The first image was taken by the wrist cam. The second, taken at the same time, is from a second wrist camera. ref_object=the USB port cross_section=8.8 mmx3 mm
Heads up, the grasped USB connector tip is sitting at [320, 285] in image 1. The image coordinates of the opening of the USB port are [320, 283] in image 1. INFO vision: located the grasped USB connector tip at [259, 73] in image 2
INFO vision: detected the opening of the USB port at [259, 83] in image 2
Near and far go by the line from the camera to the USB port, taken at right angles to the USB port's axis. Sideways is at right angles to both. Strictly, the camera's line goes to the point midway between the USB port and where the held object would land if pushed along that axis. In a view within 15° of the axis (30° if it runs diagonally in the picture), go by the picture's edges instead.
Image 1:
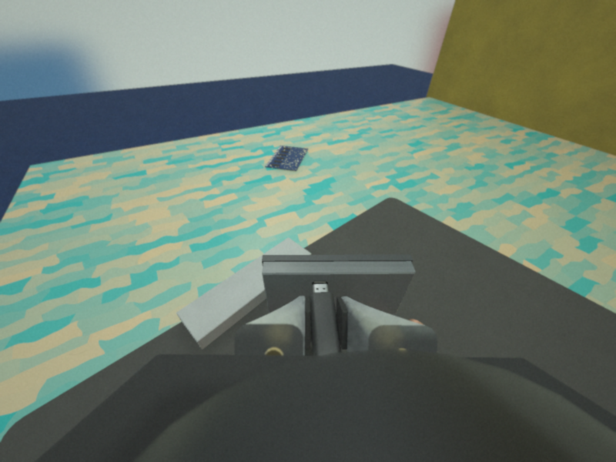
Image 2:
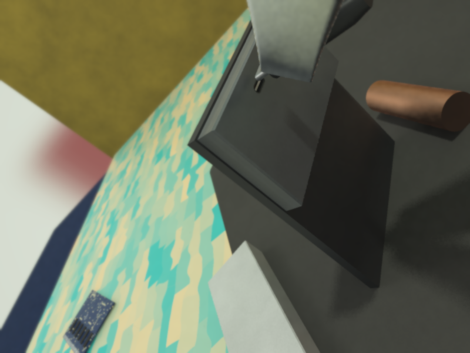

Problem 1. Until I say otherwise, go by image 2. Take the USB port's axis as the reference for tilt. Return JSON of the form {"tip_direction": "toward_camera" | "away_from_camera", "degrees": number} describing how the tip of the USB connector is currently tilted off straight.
{"tip_direction": "toward_camera", "degrees": 2}
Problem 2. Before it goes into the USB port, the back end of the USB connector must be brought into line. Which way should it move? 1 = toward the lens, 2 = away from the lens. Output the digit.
1
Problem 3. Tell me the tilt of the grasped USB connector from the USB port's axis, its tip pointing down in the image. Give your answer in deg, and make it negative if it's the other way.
+1
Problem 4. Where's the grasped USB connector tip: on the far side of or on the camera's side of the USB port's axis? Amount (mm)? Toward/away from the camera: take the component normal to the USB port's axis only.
1.5 mm to the camera's side
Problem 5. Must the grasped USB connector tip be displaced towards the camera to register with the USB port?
No
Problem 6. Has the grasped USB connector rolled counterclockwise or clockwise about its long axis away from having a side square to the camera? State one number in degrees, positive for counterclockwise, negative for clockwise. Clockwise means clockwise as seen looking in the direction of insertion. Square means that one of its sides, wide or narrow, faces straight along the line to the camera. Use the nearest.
+20
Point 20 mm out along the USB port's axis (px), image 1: [322, 315]
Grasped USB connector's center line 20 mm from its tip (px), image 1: [323, 318]
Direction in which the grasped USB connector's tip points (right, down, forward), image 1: [-0.05, -0.67, 0.74]
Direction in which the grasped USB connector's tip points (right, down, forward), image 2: [-0.63, 0.32, 0.71]
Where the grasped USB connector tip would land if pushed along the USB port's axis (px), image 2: [252, 78]
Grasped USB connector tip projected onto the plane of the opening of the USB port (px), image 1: [319, 279]
